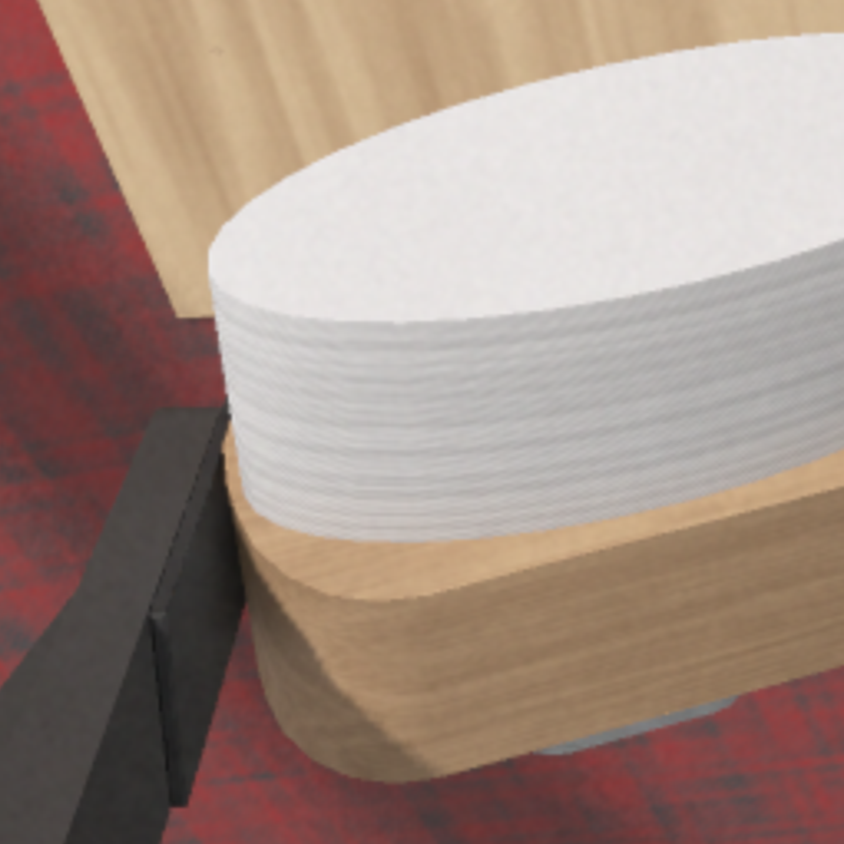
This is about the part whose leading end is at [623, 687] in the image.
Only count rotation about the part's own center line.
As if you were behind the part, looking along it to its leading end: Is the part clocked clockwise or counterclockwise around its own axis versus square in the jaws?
Counterclockwise
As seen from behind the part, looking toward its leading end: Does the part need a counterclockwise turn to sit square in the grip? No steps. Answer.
No
